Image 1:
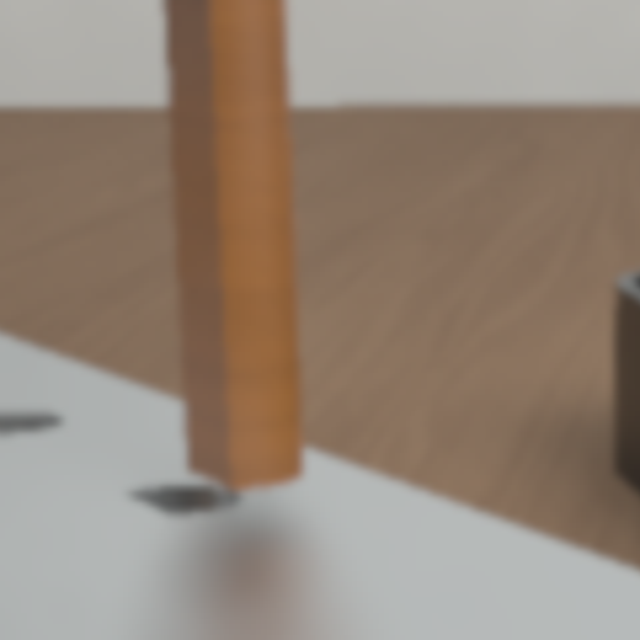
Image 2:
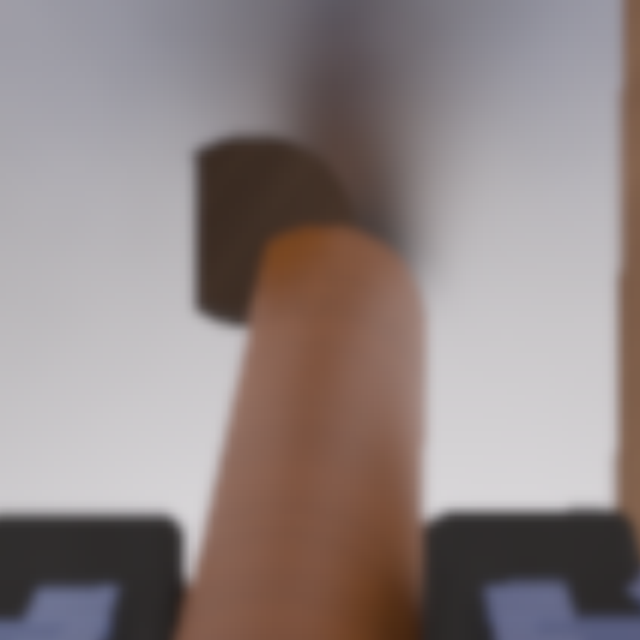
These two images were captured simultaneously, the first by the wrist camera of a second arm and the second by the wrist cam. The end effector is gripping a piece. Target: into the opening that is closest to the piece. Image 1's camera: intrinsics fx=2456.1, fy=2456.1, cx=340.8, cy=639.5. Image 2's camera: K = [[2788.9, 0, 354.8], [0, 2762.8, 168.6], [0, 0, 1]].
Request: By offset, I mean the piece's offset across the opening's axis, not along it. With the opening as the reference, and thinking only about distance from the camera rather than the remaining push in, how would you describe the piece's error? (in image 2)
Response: Further from the camera than the target

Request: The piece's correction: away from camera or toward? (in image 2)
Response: Toward the camera.

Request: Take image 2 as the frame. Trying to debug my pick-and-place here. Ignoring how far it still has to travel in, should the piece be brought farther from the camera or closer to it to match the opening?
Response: Closer

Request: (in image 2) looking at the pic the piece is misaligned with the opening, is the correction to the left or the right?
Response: to the left
